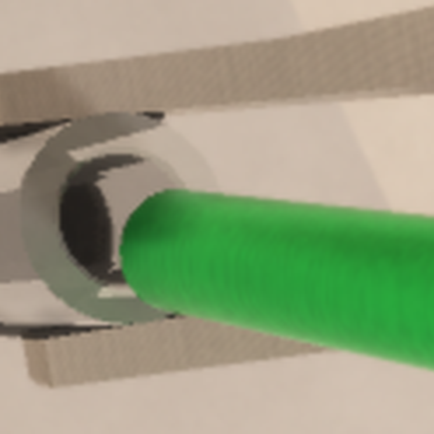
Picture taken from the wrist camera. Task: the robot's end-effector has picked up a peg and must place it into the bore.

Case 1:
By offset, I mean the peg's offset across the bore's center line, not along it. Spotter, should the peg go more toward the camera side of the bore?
Yes
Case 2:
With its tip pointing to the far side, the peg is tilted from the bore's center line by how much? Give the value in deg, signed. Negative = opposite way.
-5
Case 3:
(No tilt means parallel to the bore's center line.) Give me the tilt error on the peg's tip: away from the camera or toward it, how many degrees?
Toward the camera, 5°
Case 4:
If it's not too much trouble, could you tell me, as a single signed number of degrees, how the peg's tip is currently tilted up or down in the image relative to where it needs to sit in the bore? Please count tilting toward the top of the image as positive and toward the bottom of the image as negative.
+8°
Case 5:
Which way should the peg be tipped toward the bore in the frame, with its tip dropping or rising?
dropping
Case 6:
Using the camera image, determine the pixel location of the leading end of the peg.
[176, 250]
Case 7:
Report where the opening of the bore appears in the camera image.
[126, 218]
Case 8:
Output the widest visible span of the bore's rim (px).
134 px
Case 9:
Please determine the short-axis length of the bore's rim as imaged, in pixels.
125 px
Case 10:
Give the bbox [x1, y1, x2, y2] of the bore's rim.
[61, 153, 189, 284]
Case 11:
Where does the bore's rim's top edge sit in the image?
[116, 152]
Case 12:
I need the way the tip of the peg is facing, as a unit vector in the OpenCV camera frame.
[-0.69, -0.14, 0.71]
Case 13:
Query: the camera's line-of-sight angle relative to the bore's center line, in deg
21 deg
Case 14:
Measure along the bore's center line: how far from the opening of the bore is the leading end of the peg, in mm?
2 mm
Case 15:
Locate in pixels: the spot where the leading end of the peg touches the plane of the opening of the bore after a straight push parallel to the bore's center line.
[167, 251]
